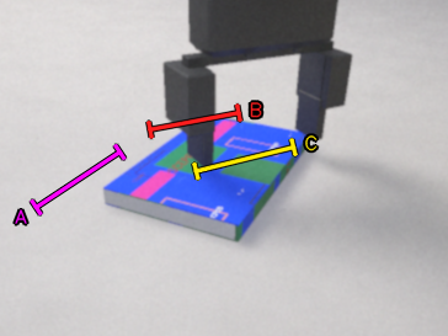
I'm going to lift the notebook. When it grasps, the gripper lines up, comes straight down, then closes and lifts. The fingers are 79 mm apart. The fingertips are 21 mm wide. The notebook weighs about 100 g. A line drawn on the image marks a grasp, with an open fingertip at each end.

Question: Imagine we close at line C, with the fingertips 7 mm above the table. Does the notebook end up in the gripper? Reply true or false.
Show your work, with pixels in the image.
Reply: Open fingertips: [196, 171] and [293, 147]
Way in: a finger hits the notebook at [187, 158].
Answer: false
